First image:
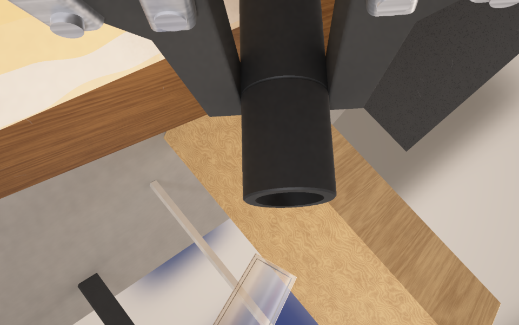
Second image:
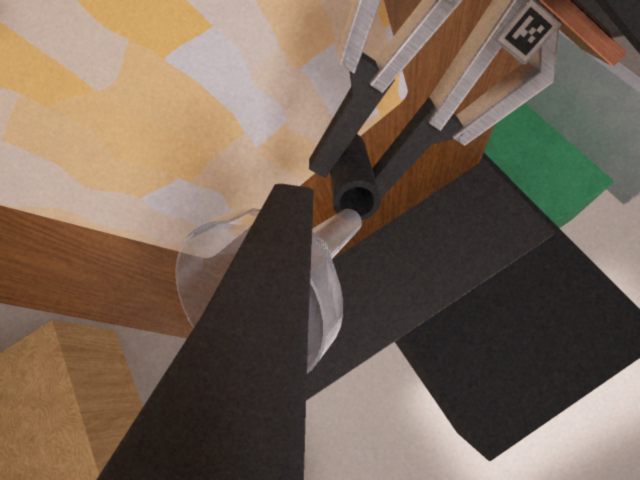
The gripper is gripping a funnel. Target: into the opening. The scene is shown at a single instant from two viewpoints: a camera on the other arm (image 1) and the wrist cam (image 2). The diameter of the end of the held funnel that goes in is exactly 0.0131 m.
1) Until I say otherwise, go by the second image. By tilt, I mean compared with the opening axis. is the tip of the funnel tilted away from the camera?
yes
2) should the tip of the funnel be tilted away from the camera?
no
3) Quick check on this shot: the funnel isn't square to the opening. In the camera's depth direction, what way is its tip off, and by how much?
Away from the camera, 20°
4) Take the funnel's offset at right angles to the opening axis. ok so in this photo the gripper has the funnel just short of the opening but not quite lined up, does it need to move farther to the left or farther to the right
farther to the right
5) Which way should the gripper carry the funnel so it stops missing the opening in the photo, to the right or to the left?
It should carry it to the right.
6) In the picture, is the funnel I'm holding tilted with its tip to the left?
No
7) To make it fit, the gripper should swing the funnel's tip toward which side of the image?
Left
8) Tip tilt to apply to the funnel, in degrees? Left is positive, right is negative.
+24°
